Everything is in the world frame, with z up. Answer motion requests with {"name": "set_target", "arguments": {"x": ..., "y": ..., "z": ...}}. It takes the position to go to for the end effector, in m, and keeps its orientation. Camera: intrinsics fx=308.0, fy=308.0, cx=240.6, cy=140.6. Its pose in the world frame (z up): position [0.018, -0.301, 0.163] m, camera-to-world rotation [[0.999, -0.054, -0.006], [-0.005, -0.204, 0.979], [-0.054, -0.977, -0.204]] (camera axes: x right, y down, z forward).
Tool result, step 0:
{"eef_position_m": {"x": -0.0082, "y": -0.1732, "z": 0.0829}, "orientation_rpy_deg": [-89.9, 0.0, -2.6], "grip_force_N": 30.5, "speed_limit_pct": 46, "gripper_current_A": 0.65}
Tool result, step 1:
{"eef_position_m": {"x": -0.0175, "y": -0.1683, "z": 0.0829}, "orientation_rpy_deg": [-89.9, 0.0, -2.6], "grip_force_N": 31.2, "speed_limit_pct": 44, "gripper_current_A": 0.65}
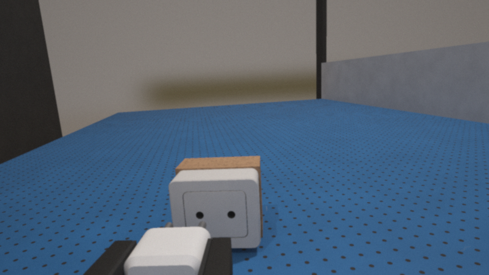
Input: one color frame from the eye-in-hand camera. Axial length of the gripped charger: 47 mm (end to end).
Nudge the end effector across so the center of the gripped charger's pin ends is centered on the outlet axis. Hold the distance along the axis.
{"name": "set_target", "arguments": {"x": -0.0025, "y": -0.1694, "z": 0.0831}}

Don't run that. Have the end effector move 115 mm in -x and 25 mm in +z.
{"name": "set_target", "arguments": {"x": -0.1325, "y": -0.1683, "z": 0.1079}}

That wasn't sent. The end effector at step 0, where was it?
{"x": -0.0082, "y": -0.1732, "z": 0.0829}
